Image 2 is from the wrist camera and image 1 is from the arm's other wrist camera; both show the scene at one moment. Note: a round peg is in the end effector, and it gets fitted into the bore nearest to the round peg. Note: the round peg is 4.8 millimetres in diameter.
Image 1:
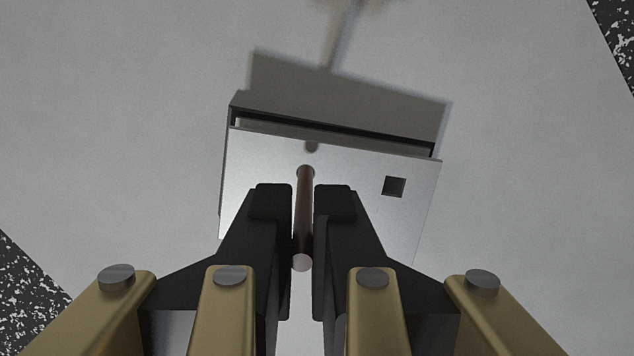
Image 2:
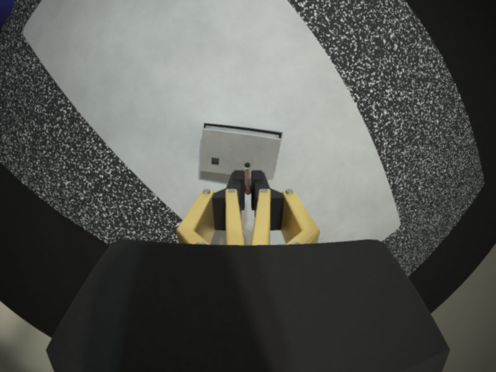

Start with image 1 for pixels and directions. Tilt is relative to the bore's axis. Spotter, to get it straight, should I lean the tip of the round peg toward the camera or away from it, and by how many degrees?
Away from the camera, 4°
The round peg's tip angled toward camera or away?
toward
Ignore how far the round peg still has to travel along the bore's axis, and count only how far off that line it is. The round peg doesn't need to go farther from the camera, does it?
Yes, it does.
